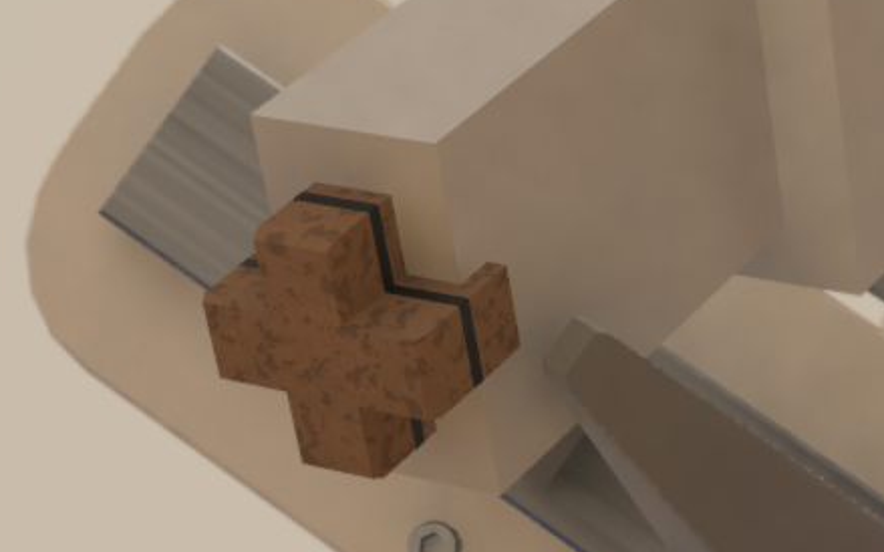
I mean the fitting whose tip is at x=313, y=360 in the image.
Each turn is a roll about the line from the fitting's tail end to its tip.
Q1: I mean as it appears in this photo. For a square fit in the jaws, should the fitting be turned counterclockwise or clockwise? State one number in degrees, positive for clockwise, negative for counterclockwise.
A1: +26

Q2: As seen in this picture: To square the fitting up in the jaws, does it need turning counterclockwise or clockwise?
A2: Clockwise

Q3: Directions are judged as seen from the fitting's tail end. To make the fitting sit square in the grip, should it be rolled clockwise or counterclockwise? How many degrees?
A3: 26° counterclockwise
